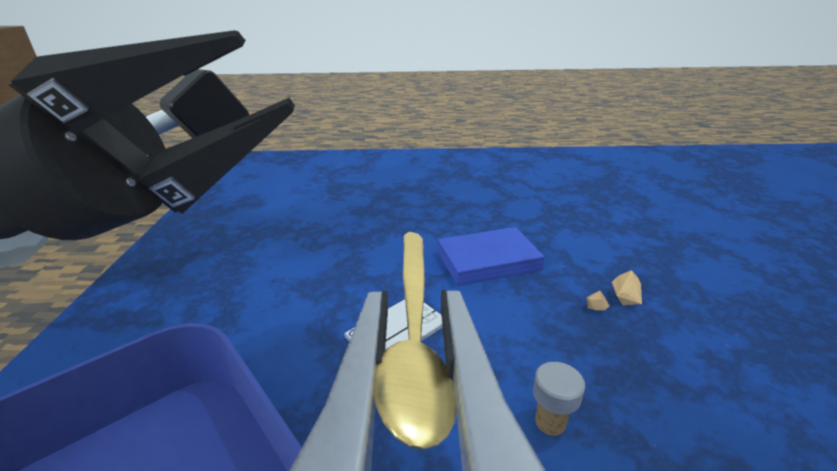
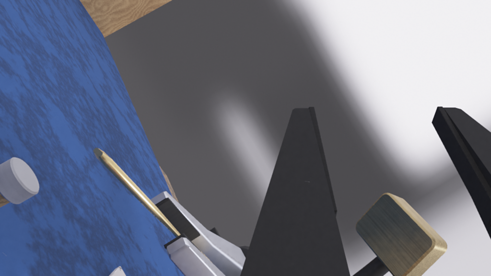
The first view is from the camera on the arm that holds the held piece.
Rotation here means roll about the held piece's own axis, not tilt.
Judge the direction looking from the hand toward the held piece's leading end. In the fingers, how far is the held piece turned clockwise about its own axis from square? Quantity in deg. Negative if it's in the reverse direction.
18
